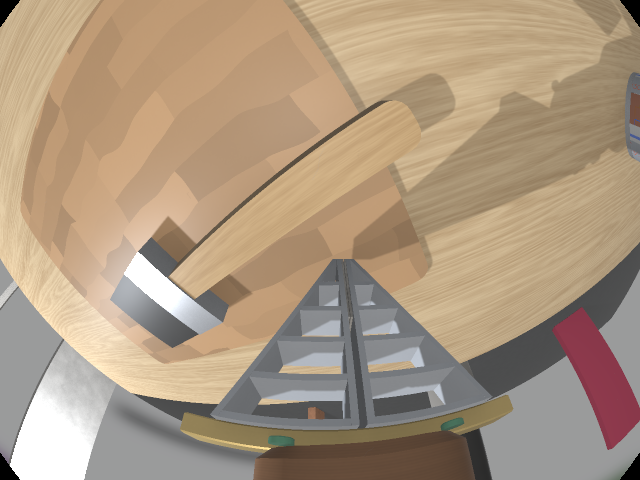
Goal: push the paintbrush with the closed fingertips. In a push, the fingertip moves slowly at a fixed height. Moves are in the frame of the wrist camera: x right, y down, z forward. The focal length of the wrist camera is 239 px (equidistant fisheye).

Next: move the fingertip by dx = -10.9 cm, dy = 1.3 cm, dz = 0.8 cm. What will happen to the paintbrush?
It slides along with almost no turn.

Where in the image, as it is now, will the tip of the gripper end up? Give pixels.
[149, 284]
